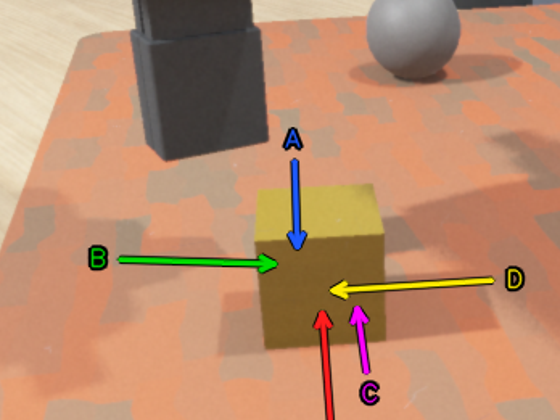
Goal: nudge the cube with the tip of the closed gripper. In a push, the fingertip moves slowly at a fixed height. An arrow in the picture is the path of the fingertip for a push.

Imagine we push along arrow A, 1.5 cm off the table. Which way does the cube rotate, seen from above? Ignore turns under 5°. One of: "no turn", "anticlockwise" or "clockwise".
anticlockwise
